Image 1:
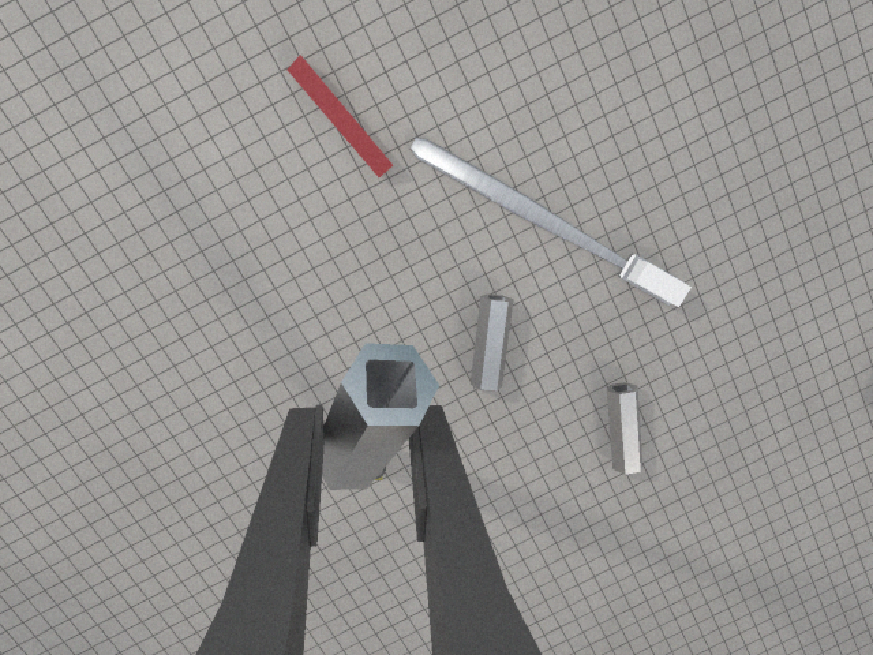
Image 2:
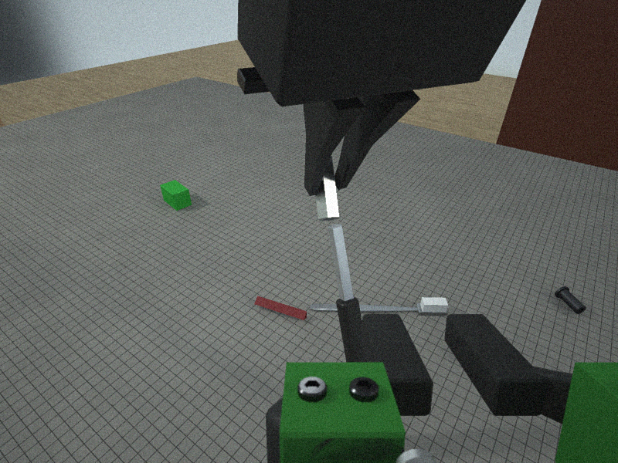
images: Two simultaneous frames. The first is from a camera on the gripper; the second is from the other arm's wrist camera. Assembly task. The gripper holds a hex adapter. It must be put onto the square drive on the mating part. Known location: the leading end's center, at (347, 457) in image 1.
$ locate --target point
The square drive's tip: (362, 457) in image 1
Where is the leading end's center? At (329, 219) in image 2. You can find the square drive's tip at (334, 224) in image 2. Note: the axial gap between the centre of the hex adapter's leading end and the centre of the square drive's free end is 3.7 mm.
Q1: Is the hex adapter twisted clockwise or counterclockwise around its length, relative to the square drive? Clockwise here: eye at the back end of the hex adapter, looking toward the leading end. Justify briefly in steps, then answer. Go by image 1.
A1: Across its leading end, its midline runs from (312, 457) to (381, 457)
Matched to the square drive, that would run from (312, 456) to (381, 458)
So it's rolled about 2° counterclockwise
Answer: counterclockwise
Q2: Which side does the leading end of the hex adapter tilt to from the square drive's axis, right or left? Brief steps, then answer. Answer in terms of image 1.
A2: Leading end at (347, 457)
30 mm back along its center line: (380, 401)
If it were straight, that would be at (340, 459)
The difference has a component of 38.9 px right
At about 7.25 px/mm, that's 38.9 / 7.25 = 5.4 mm
Its back end leans asin(5.4 / 30) = 10° that way, so its leading end points left
Answer: left
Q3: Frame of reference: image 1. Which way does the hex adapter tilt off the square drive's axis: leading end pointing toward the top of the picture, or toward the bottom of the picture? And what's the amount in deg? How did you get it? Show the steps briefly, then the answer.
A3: Leading end at (347, 457)
30 mm back along its center line: (380, 401)
If it were straight, that would be at (340, 459)
The difference has a component of 58.6 px toward the top of the picture
At about 7.3 px/mm, that's 58.6 / 7.3 = 8.0 mm
Its back end leans asin(8.0 / 30) = 15° that way, so its leading end points toward the bottom of the picture
Answer: down, 15 deg
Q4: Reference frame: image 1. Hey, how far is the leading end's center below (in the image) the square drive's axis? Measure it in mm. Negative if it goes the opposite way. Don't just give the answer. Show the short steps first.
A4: Leading end at (347, 457), square drive at (362, 457)
Gap along the axis ≈ 3.7 mm
Pushed straight on, it lands at (348, 457)
Its miss has a component of 0.4 px toward the top of the picture
Scale that way ≈ 5.43 px/mm
Offset = 0.4 / 5.43 = 0.1 mm
Answer: -0.1
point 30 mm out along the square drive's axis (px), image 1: (360, 459)
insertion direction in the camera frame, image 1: [-0.11, 0.19, 0.98]
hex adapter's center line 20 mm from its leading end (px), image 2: (325, 184)
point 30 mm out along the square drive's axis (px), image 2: (325, 171)
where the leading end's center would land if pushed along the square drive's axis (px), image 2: (330, 225)
